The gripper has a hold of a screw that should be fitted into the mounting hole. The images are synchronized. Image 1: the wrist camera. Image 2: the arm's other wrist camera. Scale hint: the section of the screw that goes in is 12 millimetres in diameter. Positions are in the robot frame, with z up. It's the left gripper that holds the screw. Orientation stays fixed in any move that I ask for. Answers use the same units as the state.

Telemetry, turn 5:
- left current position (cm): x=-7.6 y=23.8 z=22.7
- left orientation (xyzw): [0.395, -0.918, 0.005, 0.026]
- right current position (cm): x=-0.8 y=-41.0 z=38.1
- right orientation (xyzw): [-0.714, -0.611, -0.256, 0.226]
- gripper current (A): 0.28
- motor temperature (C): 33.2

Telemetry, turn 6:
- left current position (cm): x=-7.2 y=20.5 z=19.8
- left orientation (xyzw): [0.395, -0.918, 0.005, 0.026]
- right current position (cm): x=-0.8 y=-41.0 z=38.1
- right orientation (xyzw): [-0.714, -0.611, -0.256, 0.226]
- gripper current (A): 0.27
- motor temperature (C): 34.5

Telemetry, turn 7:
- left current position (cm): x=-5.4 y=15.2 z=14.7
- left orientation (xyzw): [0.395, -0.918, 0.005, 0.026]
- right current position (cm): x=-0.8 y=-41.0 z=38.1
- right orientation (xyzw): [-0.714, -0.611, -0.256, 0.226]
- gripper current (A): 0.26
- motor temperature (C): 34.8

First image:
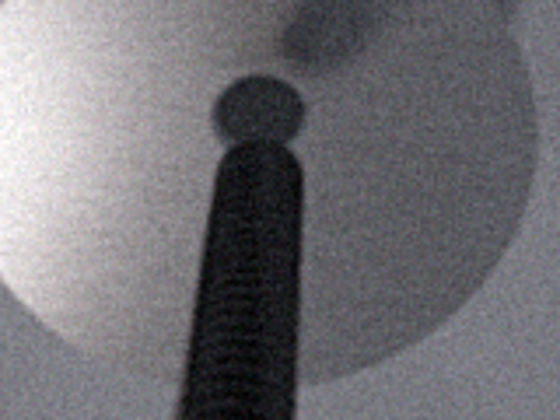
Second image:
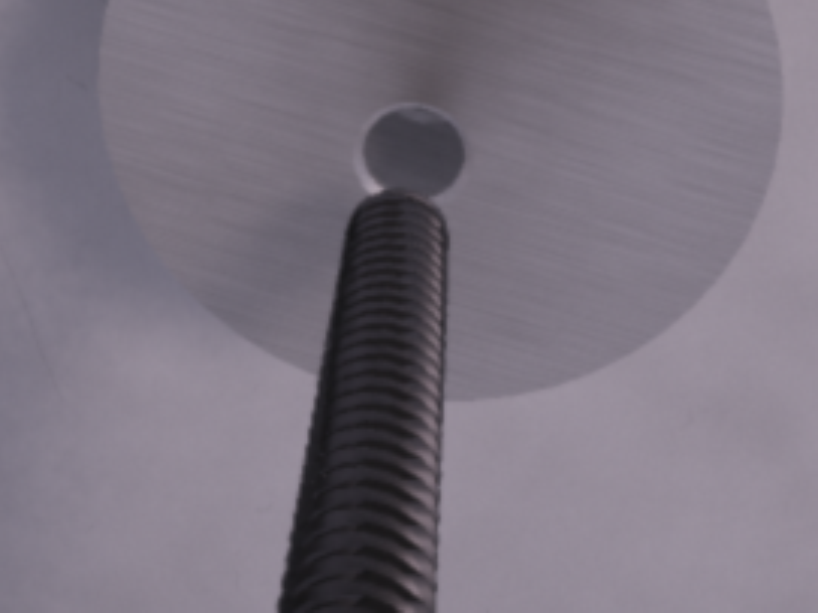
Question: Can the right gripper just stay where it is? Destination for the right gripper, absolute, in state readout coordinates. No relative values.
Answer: x=-0.8 y=-41.0 z=38.1
